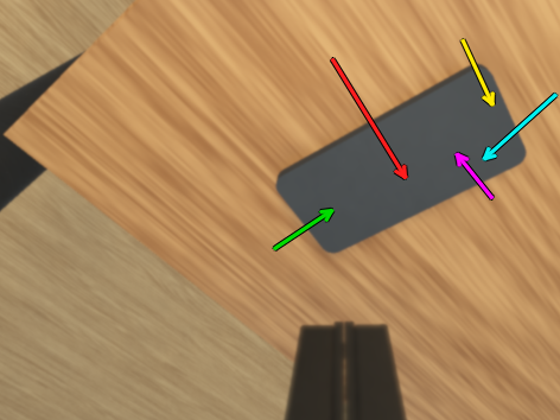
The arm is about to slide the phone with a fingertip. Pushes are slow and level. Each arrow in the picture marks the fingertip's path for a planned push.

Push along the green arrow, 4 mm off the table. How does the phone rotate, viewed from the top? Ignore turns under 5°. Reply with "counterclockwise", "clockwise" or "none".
none
